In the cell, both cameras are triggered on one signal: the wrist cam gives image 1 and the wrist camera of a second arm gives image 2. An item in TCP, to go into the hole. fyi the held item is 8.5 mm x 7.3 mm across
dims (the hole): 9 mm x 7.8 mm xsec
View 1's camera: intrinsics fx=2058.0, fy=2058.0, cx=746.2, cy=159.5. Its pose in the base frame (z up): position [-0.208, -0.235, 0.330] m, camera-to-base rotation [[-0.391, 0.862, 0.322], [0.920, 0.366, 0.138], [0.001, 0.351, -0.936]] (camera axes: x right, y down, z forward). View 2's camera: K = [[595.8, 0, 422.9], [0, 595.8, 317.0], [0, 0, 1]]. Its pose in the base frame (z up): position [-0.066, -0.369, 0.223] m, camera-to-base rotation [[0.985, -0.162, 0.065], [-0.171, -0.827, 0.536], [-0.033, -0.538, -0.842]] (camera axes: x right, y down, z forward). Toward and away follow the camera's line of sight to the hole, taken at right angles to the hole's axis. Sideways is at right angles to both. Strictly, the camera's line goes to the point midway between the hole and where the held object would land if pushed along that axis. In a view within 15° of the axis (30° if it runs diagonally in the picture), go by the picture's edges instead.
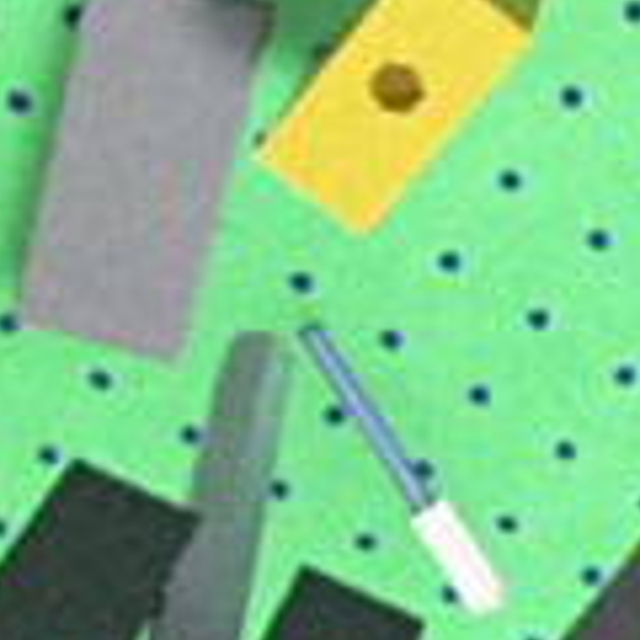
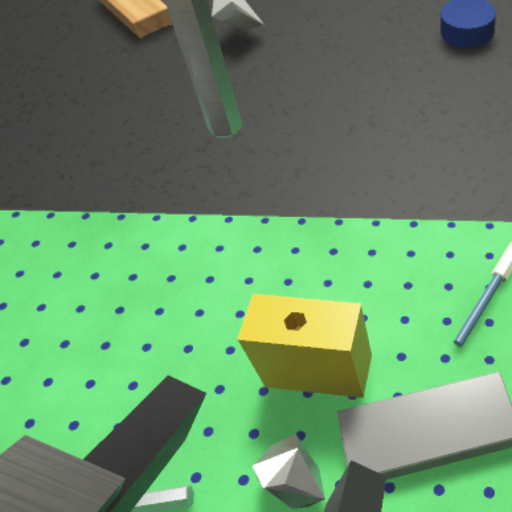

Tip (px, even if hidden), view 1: (258, 358)
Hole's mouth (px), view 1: (396, 88)
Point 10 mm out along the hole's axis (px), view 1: (385, 110)
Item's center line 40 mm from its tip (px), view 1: (208, 579)
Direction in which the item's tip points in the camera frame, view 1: [-0.10, -0.42, 0.90]
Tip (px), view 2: (226, 129)
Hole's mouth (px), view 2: (295, 321)
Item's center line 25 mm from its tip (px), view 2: (193, 25)
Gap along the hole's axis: 88 mm
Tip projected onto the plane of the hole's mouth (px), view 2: (300, 321)
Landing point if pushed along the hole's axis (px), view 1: (389, 98)
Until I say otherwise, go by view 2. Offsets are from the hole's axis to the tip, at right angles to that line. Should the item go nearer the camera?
No
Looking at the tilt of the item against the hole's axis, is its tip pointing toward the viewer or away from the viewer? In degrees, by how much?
Toward, 6°
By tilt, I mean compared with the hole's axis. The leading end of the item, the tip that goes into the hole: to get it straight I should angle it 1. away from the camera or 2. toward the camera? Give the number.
1
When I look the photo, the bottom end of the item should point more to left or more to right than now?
right
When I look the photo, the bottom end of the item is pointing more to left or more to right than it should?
left
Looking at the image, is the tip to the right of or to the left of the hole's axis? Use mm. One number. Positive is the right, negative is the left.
+2
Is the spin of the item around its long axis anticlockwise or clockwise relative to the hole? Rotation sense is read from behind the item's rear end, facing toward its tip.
Anticlockwise
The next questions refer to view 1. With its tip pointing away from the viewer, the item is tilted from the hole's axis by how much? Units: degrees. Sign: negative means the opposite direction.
-1
